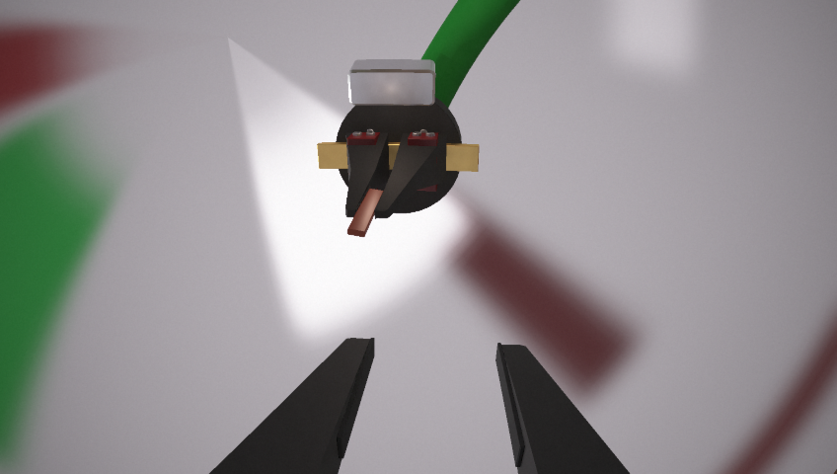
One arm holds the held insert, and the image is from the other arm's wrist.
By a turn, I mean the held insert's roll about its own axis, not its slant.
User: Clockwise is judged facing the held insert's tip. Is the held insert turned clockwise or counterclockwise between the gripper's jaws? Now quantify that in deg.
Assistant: Clockwise, 9°
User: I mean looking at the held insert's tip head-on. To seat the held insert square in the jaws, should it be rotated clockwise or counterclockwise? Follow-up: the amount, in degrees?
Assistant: Counterclockwise, 9°
